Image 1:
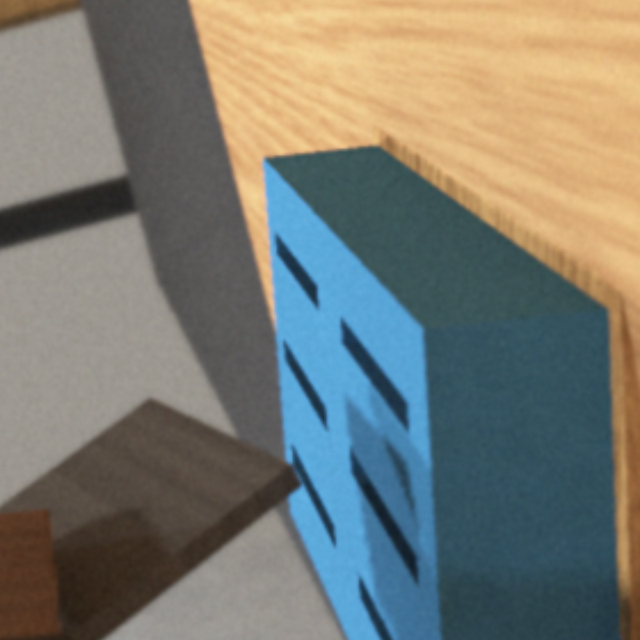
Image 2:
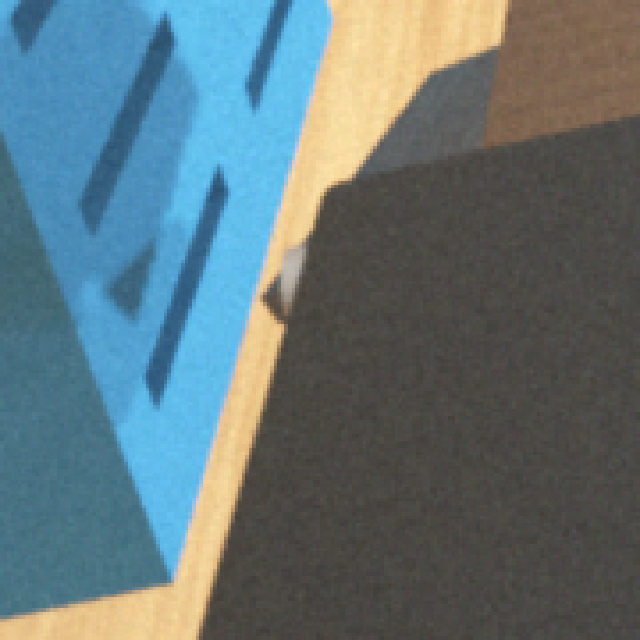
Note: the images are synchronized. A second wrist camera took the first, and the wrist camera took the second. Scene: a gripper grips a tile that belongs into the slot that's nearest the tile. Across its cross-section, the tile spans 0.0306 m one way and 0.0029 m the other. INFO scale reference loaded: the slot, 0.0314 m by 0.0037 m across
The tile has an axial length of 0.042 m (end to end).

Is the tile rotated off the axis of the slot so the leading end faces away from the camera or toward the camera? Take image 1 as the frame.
away

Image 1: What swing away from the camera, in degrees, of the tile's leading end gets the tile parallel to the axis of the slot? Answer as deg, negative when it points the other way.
-16

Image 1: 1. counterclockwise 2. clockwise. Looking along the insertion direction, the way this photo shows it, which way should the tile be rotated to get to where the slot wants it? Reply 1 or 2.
1

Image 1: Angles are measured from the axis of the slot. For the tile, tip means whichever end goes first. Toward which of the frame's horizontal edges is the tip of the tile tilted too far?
Toward the top edge
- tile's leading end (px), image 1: [221, 437]
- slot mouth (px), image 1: [371, 370]
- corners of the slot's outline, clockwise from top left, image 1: [340, 315], [407, 402], [409, 435], [342, 343]
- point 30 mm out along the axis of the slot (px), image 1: [112, 397]
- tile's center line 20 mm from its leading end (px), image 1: [85, 538]
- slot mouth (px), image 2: [190, 277]
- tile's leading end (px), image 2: [358, 190]
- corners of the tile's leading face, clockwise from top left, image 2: [428, 73], [445, 96], [277, 325], [257, 299]
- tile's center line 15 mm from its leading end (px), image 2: [473, 147]
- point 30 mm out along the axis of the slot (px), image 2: [502, 207]
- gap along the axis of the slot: 18 mm
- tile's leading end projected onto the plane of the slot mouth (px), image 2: [168, 233]
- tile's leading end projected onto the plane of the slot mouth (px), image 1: [377, 421]

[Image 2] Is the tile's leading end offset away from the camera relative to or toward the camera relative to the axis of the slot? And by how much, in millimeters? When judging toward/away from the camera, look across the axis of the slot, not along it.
toward, 4 mm

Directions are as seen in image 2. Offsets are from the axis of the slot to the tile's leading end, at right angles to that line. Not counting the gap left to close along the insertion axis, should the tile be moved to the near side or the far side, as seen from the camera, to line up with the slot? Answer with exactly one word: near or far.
far

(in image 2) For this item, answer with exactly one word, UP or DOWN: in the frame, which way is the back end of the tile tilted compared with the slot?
UP
